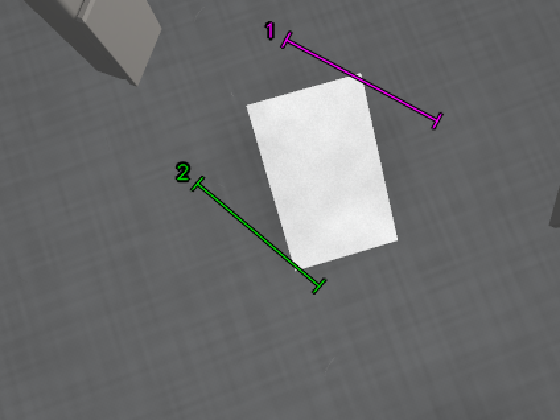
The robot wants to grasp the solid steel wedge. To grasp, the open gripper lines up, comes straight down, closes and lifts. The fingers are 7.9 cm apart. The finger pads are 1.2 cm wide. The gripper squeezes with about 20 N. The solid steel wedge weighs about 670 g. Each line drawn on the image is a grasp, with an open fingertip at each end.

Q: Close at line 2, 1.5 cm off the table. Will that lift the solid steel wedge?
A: No
